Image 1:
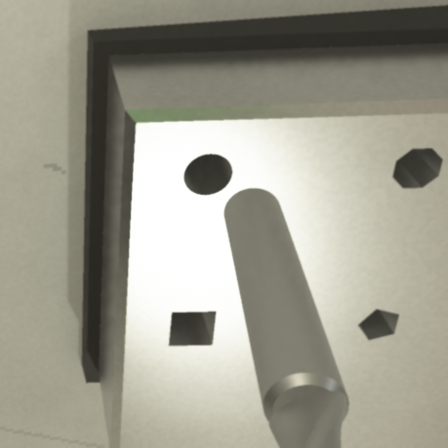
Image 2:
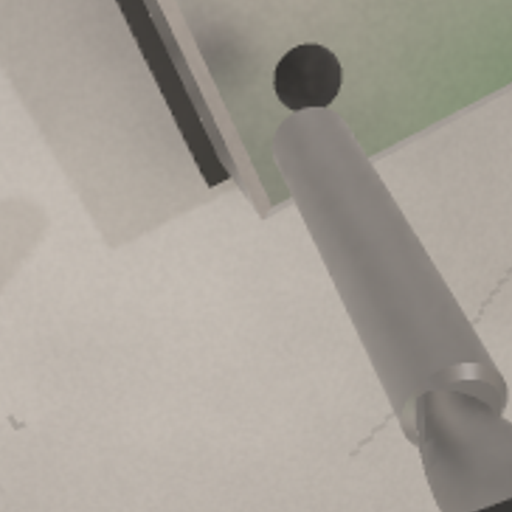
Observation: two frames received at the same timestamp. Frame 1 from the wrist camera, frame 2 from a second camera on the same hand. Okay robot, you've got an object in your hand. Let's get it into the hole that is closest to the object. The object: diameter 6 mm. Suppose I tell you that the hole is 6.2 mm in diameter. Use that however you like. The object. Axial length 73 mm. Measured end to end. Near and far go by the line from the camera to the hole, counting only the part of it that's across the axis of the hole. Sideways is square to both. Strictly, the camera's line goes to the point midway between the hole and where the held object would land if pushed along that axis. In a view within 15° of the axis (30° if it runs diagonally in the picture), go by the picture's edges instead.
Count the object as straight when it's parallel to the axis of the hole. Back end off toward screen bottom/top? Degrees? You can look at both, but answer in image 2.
Toward screen bottom, 10°
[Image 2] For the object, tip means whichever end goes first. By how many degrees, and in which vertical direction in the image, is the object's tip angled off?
10° up
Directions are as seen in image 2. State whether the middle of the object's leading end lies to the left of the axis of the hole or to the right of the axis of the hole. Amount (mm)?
4.3 mm left
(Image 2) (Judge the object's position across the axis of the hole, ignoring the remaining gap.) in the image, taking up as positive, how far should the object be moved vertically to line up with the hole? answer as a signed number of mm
+0.9 mm
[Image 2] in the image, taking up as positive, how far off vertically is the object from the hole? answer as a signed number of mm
-0.9 mm
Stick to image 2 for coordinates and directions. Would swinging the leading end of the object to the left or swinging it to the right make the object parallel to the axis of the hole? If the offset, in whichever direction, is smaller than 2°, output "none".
none
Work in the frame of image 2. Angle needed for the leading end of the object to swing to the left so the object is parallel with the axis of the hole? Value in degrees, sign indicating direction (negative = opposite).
1
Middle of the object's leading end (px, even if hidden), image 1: [251, 210]
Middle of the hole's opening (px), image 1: [208, 174]
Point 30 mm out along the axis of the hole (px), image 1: [274, 329]
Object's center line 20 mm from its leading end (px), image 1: [279, 312]
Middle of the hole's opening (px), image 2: [308, 78]
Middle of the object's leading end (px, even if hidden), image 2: [309, 140]
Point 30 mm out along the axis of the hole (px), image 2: [435, 187]
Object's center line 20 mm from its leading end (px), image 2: [388, 284]
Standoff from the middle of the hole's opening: 15.4 mm
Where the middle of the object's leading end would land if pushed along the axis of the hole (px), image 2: [260, 90]
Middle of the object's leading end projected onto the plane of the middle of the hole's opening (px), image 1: [219, 144]
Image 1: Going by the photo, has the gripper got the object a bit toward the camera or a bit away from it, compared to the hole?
A bit toward the camera, 3.4 mm.
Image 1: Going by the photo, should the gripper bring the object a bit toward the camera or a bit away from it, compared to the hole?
A bit away from the camera, 3.4 mm.
